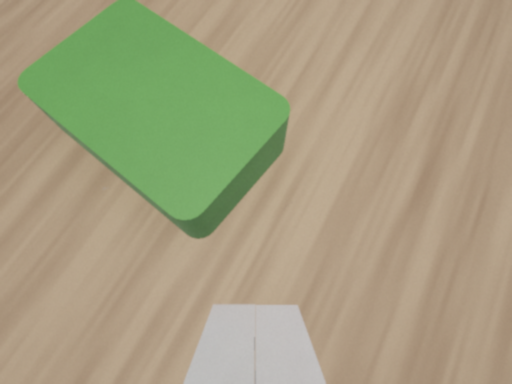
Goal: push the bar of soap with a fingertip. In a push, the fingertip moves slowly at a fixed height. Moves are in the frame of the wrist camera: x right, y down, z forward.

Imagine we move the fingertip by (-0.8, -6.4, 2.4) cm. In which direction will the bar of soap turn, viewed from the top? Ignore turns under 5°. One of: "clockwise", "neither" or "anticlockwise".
anticlockwise
